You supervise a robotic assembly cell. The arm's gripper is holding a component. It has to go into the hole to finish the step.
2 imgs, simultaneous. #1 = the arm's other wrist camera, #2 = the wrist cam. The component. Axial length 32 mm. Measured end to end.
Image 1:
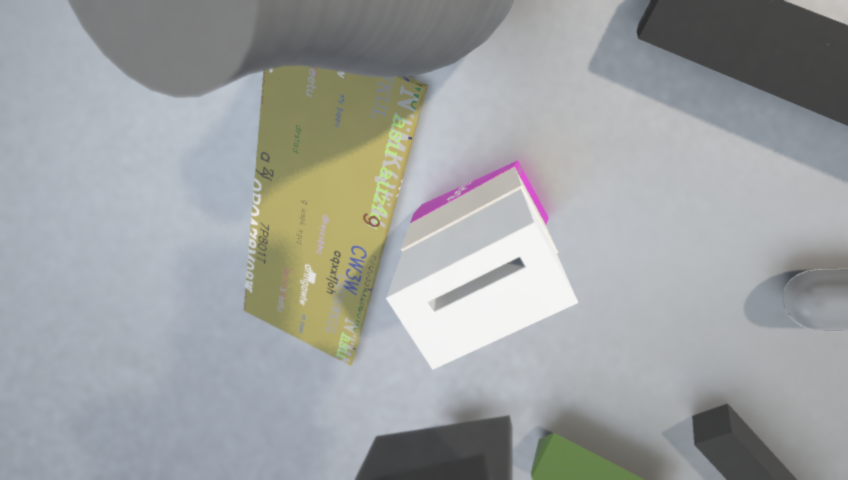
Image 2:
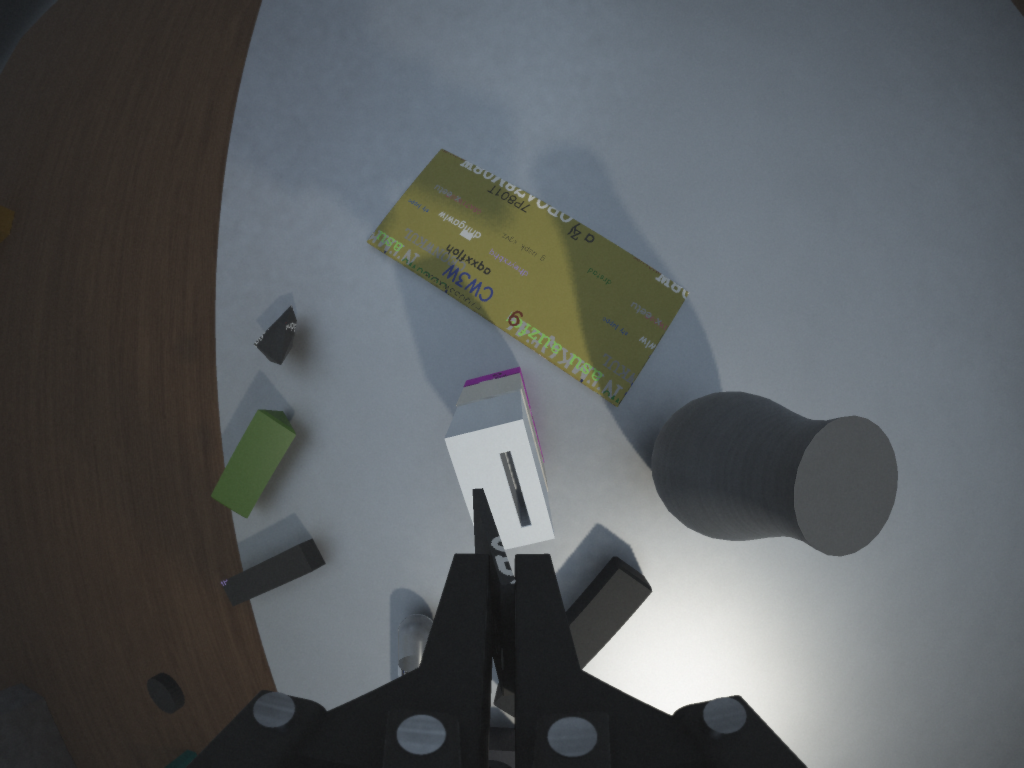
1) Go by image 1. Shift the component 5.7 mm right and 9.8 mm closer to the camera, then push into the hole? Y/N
No. Tilt the component's rear end 4.8 degrees right and 10.2 degrees farther from the camera, pivoting on its leading end. Roll it 14.8 degrees counterclockwise, as seen from its rear end. Then make that move, and guide it straight in.
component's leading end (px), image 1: (442,430)
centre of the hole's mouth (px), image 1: (475,285)
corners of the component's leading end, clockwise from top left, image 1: (376,435), (509,414), (512,426), (379,446)
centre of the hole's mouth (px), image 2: (515,490)
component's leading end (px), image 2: (479,540)
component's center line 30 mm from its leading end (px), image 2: (506,637)
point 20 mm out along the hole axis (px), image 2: (516,525)
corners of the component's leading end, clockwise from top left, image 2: (472,488), (483,487), (486,586), (476,587)
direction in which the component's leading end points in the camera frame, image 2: [-0.19, -0.18, 0.96]
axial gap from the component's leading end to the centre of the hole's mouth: 39.8 mm
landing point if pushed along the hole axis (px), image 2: (488,465)
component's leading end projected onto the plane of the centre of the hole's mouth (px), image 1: (450,321)
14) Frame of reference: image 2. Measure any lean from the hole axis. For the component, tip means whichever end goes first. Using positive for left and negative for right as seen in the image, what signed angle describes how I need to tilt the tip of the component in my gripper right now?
-11.0°
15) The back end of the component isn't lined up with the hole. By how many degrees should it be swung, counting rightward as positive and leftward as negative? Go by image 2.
-11.0°
